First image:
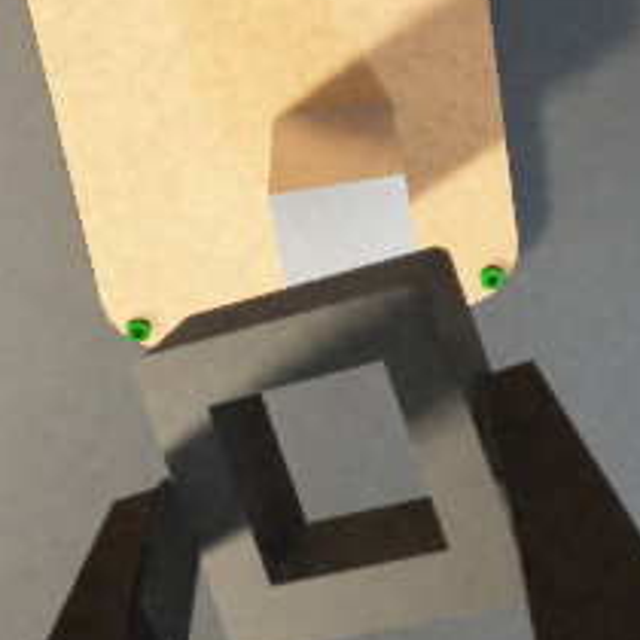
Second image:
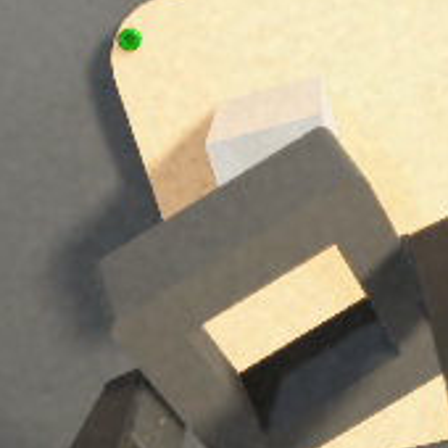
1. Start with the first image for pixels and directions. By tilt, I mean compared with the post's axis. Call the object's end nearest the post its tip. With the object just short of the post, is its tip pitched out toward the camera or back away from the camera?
Back away from the camera
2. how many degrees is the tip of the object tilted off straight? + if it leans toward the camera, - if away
-13°
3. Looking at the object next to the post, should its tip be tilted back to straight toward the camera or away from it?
Its tip should be tilted back toward the camera.
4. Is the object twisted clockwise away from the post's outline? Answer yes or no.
No
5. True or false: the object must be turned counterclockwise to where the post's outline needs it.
False
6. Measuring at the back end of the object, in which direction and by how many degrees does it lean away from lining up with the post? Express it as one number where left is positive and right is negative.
+16°
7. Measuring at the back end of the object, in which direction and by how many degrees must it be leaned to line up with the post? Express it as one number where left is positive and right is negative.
-16°
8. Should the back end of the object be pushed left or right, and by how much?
Right, 16°
